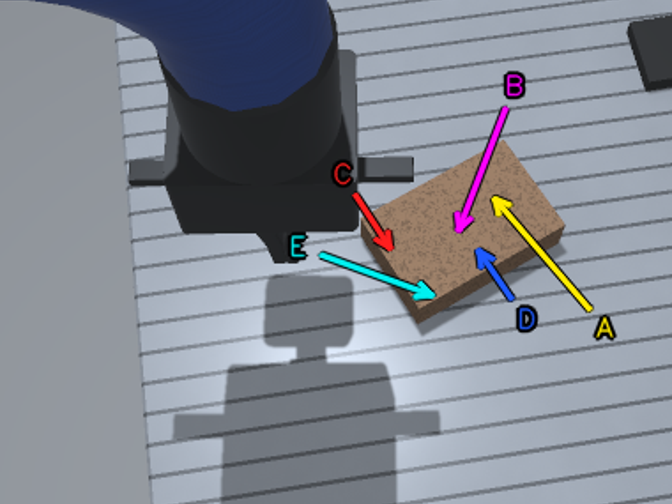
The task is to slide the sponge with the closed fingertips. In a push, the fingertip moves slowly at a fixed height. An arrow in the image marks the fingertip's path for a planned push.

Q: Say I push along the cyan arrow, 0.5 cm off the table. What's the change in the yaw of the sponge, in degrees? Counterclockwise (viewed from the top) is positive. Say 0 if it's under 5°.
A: 24
